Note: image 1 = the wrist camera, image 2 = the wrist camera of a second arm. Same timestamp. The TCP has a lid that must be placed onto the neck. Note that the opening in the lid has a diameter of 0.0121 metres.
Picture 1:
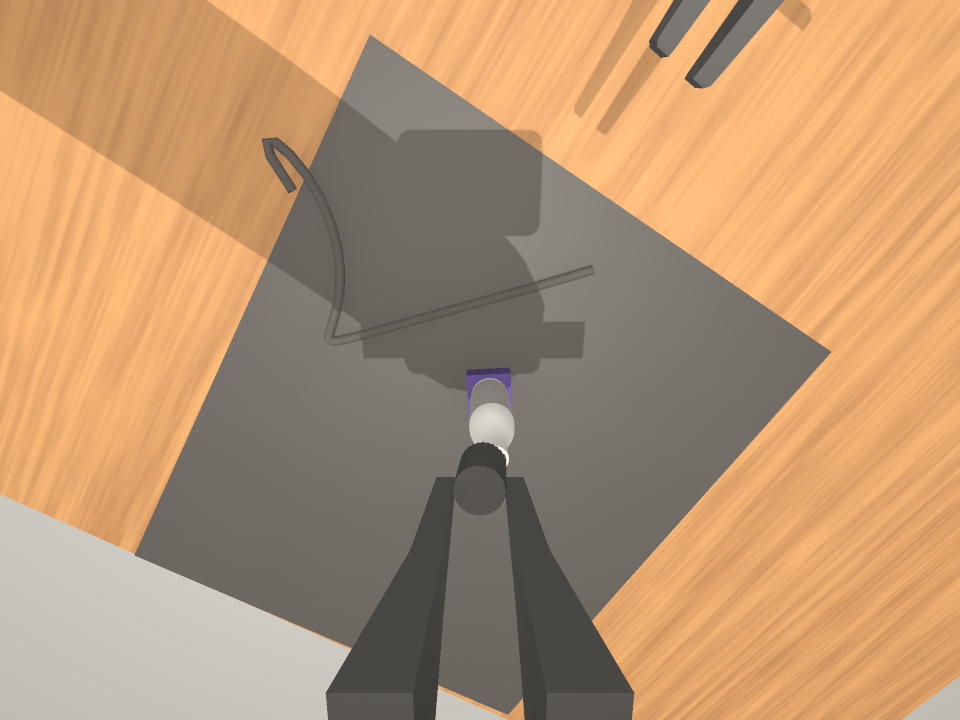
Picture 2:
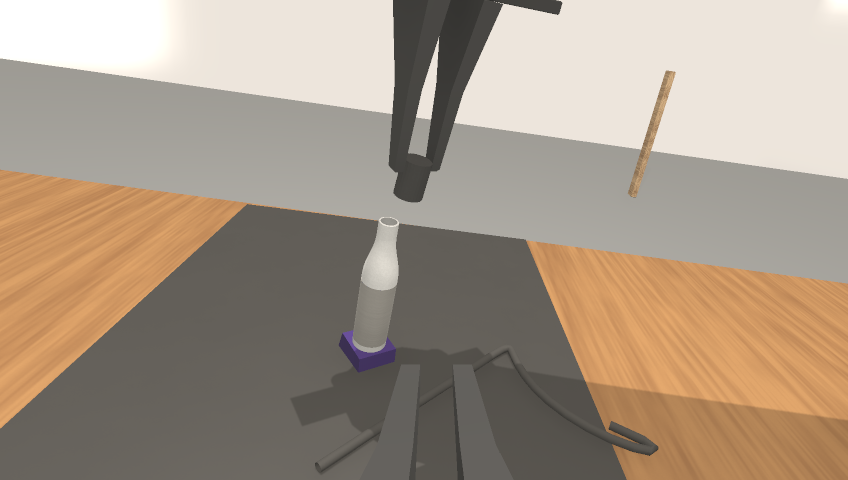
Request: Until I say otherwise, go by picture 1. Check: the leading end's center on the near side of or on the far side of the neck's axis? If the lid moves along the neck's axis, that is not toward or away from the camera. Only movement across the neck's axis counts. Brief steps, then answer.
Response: Picture 1: leading end at (483, 464), neck at (494, 459)
Picture 2: leading end at (407, 195), neck at (389, 221)
Let g be the gap along the axis, d the offset away from picture 1's camera, and s the offset to the right in picture 1
s ≈ -4.1 mm
In picture 1 it looks 1.2 mm out along the axis: 0.42 g + 0.91 d + 0.03 s = 1.2
In picture 2 it looks 15.3 mm out along the axis: 0.89 g + 0.39 d - 0.24 s = 15.3
Solving: g = 19.4 mm, d = -7.5 mm
Final answer: Near side

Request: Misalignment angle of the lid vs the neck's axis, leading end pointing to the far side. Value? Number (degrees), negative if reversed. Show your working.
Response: Leading end at (483, 464)
20 mm back along its center line: (479, 490)
If it were straight, that would be at (483, 493)
The difference has a component of 3.4 px to the near side
At about 3.06 px/mm, that's 3.4 / 3.06 = 1.1 mm
Its rear end leans asin(1.1 / 20) = 3° that way, so its leading end points to the far side
Final answer: 3

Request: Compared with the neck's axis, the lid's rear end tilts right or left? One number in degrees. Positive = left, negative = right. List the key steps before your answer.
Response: Leading end at (483, 464)
20 mm back along its center line: (479, 490)
If it were straight, that would be at (483, 493)
The difference has a component of 4.3 px left
At about 3.34 px/mm, that's 4.3 / 3.34 = 1.3 mm
Its rear end leans asin(1.3 / 20) = 4° that way, so its leading end points right
Final answer: 4
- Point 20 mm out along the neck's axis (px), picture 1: (496, 484)
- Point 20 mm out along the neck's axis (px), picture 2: (394, 188)
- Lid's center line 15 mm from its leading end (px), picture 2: (415, 169)
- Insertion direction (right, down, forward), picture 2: [-0.19, 0.86, 0.47]
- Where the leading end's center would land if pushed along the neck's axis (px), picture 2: (402, 227)
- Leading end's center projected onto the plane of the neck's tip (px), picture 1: (482, 442)

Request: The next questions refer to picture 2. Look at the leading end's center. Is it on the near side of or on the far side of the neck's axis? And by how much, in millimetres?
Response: 4.0 mm to the near side

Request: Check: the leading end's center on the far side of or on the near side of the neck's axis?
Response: Near side
